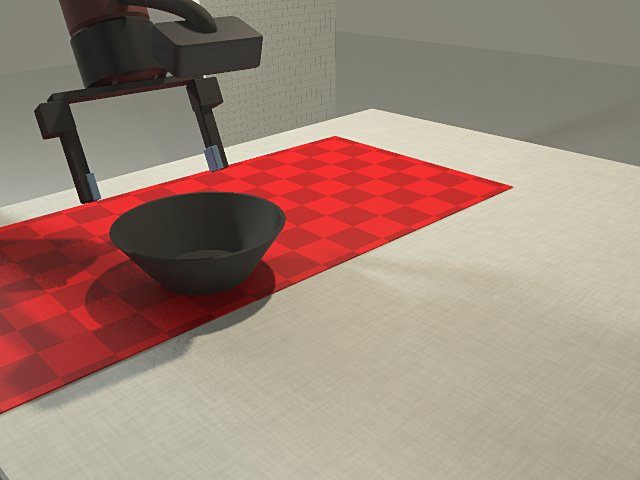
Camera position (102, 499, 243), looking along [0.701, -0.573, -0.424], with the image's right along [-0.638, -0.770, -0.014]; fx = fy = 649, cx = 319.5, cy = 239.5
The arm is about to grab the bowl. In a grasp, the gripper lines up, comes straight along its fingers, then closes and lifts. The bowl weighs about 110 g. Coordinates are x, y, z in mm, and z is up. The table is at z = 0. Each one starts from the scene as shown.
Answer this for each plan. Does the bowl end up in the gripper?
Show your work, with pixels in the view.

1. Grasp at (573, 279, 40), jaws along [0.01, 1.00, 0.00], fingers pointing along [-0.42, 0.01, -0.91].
Open fingertips: (106, 223) and (220, 192)
Their height above the table: 40 mm
Way in: clear.
The fingers overlap it by 8 mm from their tips.
They meet a corner or a slope.
That's too steep for friction to hold.
Answer: No.

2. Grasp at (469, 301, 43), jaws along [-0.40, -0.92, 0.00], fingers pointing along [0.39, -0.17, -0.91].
Open fingertips: (130, 262) and (279, 242)
Their height above the table: 43 mm
Way in: clear.
The fingers overlap it by 5 mm from their tips.
They meet a corner or a slope.
That's too steep for friction to hold.
Answer: No.
